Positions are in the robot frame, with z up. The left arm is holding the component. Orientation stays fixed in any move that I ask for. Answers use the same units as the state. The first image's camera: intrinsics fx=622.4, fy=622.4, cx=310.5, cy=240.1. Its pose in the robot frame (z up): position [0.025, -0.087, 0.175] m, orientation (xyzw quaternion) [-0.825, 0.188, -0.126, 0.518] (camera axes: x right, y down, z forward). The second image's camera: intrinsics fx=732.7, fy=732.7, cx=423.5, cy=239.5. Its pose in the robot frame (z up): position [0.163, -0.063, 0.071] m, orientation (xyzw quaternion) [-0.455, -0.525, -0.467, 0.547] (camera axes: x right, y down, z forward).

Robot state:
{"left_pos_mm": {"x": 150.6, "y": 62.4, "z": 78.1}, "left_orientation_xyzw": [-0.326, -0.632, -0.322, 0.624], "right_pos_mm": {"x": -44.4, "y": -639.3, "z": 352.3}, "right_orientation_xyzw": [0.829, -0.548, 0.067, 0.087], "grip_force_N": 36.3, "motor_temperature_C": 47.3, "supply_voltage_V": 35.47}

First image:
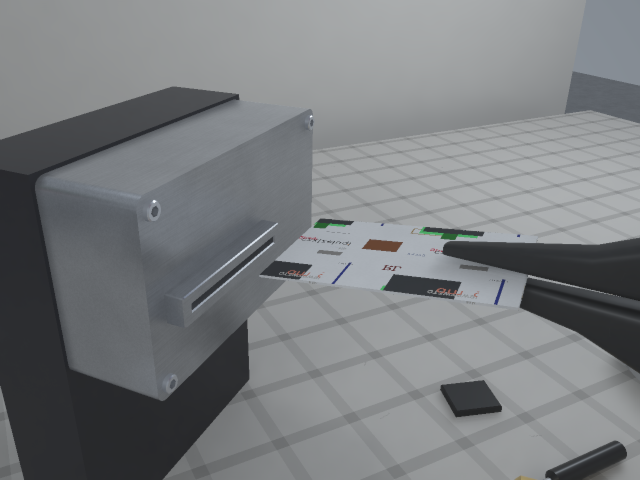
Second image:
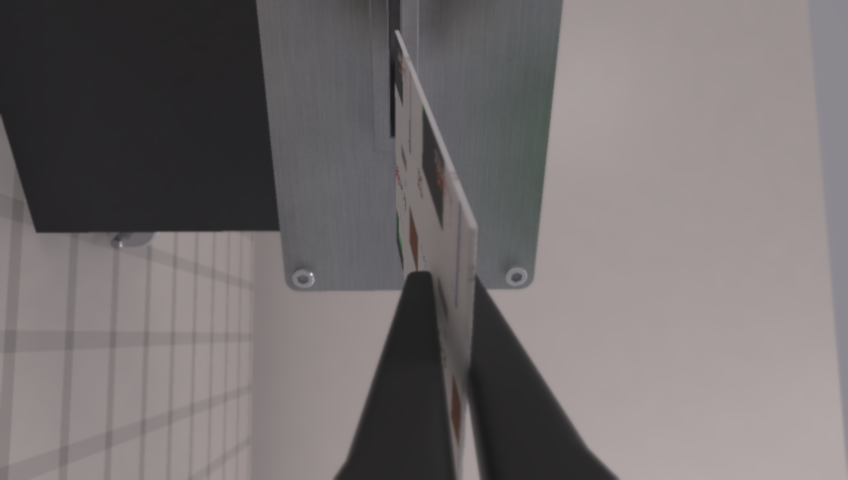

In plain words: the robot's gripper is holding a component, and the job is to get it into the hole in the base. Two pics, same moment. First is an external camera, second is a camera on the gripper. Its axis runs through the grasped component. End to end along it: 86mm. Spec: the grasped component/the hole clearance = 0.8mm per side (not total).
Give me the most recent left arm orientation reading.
[-0.326, -0.632, -0.322, 0.624]
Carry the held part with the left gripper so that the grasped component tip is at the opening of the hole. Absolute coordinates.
{"x": 124.9, "y": 53.0, "z": 77.6}
